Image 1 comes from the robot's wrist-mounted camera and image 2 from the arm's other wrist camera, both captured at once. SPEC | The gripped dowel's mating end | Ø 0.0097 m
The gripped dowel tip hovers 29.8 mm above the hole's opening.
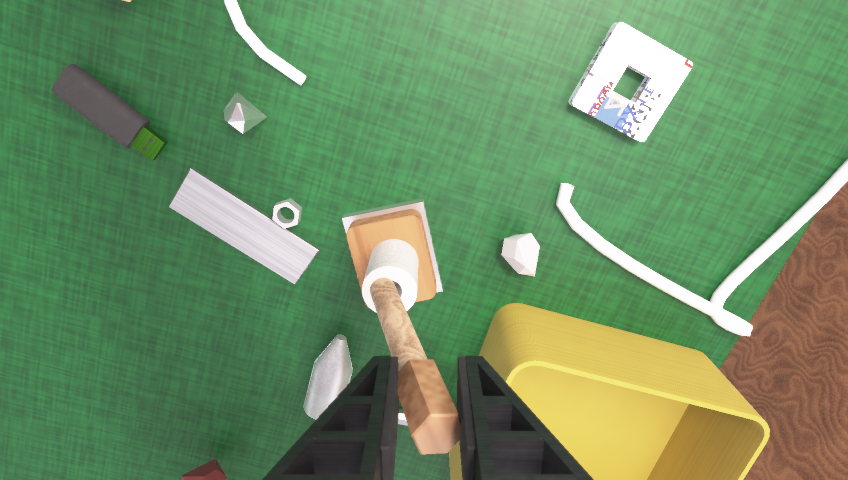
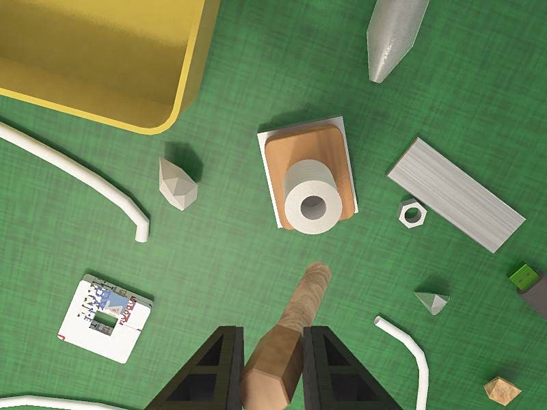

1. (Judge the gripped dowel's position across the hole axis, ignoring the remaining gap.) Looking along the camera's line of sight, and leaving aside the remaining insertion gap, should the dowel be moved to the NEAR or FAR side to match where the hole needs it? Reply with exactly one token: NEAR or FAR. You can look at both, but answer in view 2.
NEAR
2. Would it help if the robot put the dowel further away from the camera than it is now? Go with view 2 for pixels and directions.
No
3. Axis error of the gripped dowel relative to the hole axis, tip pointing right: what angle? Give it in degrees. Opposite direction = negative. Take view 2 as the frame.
14
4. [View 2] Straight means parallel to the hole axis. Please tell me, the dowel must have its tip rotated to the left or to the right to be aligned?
To the left.
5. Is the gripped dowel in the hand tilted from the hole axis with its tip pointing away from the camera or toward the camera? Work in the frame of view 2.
away
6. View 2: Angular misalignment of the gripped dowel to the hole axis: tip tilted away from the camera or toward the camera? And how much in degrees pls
7 degrees away
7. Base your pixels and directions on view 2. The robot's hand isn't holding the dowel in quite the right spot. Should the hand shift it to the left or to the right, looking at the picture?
It should shift it to the right.
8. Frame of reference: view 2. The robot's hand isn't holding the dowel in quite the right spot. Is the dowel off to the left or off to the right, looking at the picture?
It's off to the left.
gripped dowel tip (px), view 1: [382, 289]
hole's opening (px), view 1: [389, 291]
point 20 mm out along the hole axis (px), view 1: [386, 313]
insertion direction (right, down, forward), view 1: [0.00, -0.34, 0.94]
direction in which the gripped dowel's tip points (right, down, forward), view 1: [-0.26, -0.39, 0.88]
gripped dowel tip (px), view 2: [318, 273]
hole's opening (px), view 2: [313, 207]
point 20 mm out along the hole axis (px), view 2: [317, 225]
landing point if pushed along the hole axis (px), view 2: [312, 241]
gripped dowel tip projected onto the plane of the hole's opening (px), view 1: [388, 258]
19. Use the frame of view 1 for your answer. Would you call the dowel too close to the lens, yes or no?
Yes
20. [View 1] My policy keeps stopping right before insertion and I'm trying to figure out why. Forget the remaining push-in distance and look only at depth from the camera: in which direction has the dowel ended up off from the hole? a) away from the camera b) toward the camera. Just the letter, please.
b
